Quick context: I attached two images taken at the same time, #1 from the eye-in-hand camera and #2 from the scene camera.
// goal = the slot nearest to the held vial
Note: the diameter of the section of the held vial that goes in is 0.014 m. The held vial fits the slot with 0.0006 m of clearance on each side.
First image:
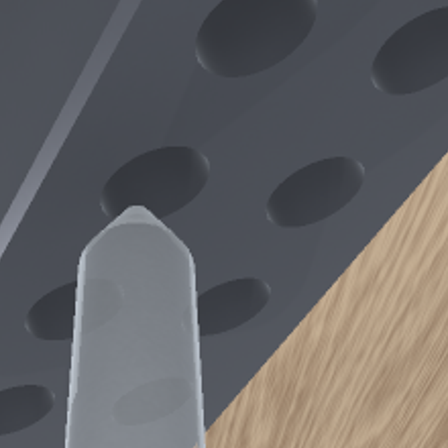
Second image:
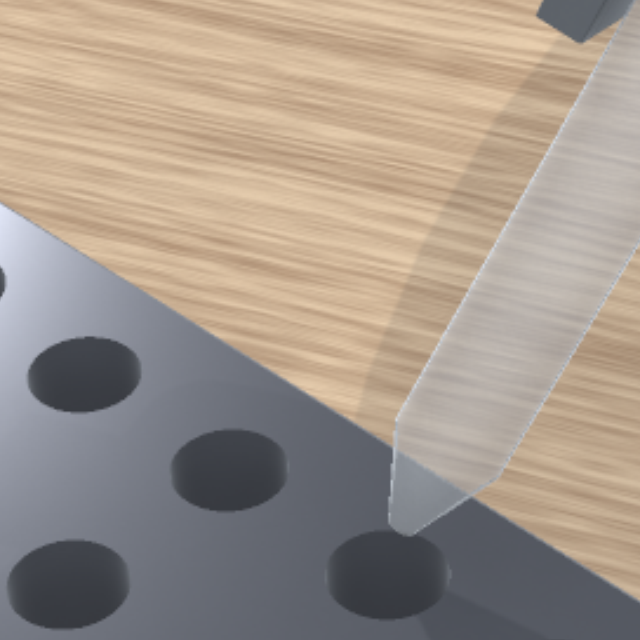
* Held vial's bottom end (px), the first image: [136, 217]
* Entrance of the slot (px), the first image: [155, 186]
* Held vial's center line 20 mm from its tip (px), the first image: [136, 308]
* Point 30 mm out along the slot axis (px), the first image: [240, 375]
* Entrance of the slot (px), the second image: [387, 574]
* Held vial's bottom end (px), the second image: [401, 526]
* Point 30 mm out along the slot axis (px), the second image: [383, 387]
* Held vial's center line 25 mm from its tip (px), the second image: [497, 362]
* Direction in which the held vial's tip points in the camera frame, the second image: [-0.42, 0.76, 0.50]
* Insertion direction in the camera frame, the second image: [0.05, 0.72, 0.69]
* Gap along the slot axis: 4.3 mm
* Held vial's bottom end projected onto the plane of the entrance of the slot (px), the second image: [401, 551]
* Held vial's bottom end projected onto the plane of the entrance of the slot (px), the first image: [125, 191]
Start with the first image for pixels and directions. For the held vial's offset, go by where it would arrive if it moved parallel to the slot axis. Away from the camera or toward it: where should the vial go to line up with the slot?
Away from it
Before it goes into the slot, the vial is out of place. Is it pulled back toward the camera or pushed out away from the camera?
Pulled back
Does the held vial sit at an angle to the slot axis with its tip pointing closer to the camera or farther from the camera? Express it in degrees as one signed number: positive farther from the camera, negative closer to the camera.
27
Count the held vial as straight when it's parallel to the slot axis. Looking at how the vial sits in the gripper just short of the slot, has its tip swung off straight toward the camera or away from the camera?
Its tip has swung 27° away from the camera.
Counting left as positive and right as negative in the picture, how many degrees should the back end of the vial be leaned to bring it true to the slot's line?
-12°
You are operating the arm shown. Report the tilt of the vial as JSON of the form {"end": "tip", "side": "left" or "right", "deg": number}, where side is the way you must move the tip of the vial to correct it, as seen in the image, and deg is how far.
{"end": "tip", "side": "left", "deg": 12}
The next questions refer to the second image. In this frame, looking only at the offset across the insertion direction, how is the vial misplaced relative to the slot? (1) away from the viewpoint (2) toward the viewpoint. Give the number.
1
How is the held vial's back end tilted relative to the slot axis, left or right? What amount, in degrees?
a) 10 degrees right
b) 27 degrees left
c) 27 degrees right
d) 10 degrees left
c
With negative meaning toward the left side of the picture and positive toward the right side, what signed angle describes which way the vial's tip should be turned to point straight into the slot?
+27°
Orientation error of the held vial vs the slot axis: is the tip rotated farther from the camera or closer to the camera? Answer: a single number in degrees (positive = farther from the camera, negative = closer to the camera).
-12
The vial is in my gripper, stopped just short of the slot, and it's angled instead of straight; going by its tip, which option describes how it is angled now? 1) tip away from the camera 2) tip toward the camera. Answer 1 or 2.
2
